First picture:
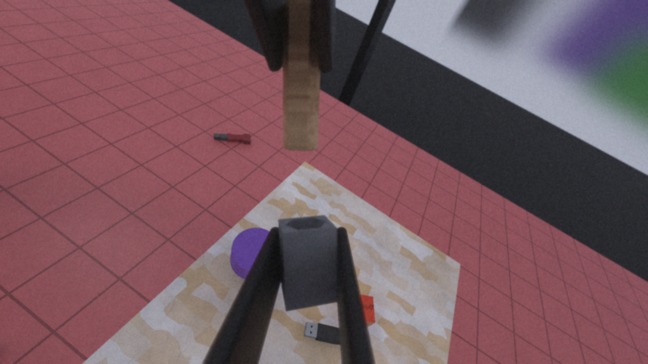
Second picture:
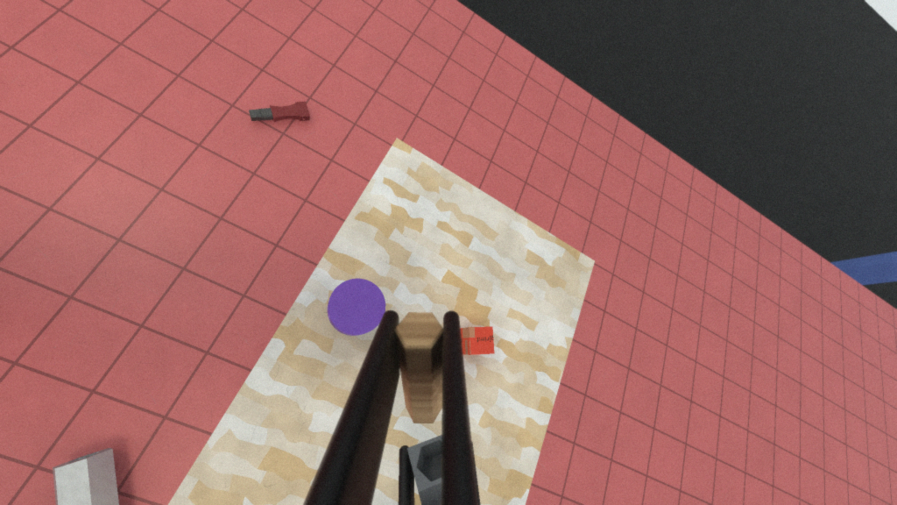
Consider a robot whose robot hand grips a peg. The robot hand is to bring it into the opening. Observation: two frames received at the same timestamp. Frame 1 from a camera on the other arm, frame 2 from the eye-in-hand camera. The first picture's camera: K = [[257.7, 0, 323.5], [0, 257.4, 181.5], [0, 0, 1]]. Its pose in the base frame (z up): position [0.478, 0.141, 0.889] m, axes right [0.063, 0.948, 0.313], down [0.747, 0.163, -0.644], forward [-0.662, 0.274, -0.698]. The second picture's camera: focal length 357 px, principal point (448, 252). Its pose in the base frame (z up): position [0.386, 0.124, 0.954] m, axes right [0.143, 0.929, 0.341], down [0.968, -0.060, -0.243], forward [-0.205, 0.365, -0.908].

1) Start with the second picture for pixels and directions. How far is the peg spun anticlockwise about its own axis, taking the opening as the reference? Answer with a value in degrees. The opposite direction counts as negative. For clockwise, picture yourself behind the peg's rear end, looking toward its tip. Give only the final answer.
-19.6
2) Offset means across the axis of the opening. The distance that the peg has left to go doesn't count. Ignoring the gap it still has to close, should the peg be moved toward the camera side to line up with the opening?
Yes
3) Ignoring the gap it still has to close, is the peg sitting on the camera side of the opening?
No
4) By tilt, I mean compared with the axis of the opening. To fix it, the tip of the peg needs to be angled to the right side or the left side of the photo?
It needs to be angled to the right side.
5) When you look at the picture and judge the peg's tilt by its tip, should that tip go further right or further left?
The tip should go further right.
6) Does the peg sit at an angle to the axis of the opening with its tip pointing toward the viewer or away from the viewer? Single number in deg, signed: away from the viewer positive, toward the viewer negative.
5.6
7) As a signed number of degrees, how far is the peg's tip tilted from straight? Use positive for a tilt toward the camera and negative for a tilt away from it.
-5.6°
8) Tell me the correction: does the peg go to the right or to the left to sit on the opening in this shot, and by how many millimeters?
To the right, 1 millimeter
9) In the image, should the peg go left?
No
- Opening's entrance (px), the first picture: (305, 223)
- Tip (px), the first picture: (300, 149)
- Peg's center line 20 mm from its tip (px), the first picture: (301, 88)
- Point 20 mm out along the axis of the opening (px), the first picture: (304, 163)
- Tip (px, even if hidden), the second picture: (424, 407)
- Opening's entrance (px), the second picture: (435, 459)
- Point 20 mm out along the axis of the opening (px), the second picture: (431, 433)
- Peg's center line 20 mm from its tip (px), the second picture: (422, 377)
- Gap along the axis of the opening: 24 mm
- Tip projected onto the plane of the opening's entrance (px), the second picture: (429, 441)
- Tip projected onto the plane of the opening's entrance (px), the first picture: (302, 217)
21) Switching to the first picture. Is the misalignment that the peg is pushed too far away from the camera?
Yes
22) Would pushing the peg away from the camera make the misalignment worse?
Yes
